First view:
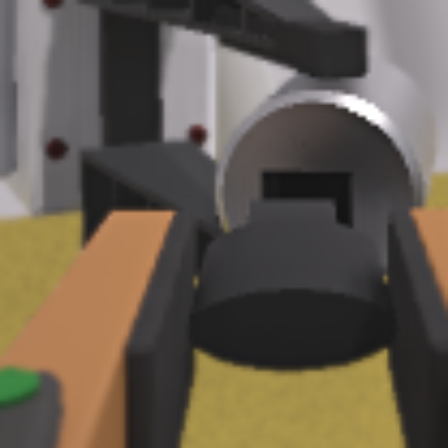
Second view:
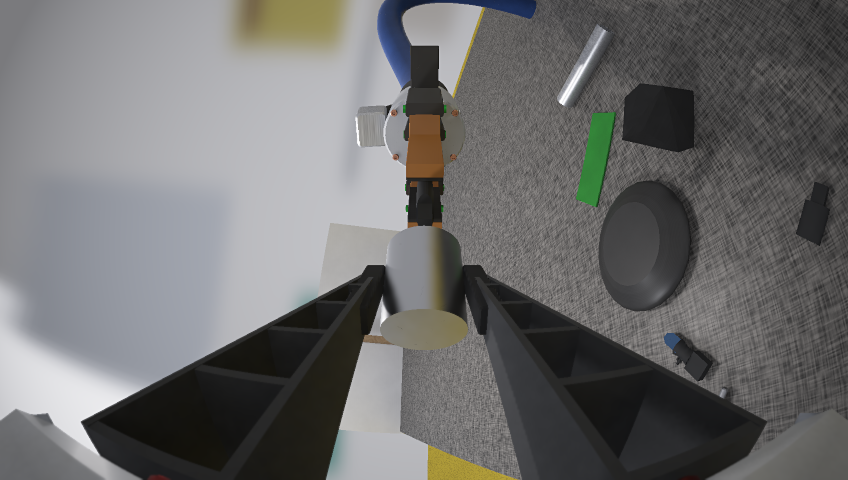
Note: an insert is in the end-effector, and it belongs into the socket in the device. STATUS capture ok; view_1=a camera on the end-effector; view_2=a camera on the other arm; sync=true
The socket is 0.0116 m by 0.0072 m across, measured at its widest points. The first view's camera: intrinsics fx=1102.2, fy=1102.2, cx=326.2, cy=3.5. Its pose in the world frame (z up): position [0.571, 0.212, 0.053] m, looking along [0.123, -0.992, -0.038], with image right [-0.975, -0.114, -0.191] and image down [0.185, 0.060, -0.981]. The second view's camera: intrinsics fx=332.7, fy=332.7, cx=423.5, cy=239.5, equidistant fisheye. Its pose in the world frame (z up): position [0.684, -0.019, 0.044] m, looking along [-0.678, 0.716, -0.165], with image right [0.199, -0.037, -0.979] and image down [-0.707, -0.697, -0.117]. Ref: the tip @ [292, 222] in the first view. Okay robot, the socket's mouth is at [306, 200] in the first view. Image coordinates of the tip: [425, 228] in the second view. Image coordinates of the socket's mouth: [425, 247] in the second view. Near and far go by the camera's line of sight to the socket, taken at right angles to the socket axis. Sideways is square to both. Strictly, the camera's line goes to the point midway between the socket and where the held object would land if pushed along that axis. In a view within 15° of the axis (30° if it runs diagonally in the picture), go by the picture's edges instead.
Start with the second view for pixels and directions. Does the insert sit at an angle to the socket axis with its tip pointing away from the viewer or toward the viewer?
toward
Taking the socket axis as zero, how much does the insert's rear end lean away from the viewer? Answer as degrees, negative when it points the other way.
10
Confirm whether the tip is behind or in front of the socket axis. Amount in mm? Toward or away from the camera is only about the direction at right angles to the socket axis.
0.0 mm
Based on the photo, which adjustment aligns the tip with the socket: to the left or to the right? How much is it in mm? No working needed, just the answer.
0.0 mm
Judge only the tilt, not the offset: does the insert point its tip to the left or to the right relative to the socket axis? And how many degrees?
0 degrees
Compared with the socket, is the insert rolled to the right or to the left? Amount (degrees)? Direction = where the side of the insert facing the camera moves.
0 degrees
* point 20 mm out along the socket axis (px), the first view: [276, 248]
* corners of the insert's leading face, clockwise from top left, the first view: [252, 200], [331, 200], [331, 243], [253, 244]
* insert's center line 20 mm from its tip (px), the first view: [292, 278]
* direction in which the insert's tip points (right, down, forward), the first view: [-0.03, -0.10, 0.99]
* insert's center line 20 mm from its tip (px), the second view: [425, 204]
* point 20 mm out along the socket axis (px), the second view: [425, 212]
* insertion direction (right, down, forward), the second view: [0.00, 0.72, -0.69]
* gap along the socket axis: 9.9 mm
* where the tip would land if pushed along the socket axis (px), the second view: [425, 247]
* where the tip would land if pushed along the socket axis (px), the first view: [305, 200]
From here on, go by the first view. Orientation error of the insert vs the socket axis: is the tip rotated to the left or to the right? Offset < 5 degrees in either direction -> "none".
left
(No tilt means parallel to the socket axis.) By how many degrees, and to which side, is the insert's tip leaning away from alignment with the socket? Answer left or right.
9 degrees, left
